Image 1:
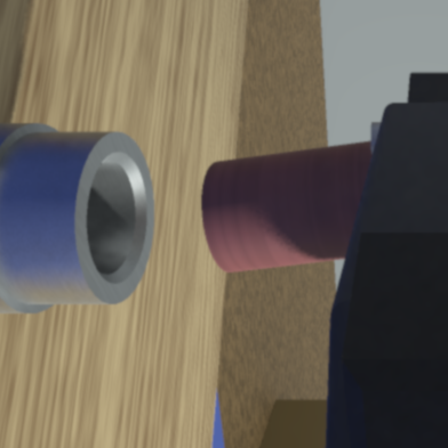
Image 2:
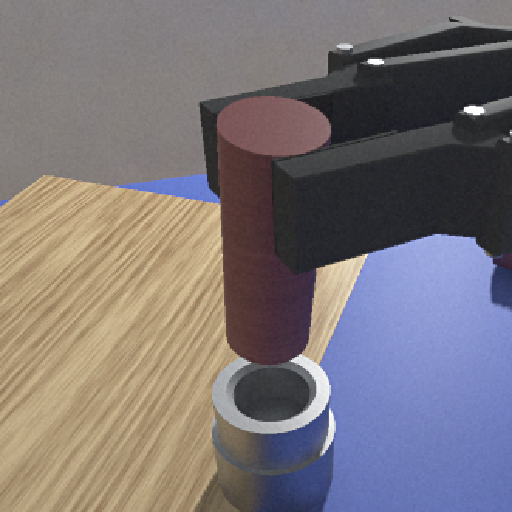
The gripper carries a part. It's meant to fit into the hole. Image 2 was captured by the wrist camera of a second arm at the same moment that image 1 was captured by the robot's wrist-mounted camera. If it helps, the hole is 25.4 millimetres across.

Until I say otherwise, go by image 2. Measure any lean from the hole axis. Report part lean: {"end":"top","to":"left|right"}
{"end":"top","to":"right"}
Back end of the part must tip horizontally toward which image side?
Left
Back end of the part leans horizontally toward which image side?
Right
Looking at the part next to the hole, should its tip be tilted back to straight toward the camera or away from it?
Its tip should be tilted back toward the camera.
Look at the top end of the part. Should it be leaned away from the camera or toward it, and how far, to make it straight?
Away from the camera, 8 degrees
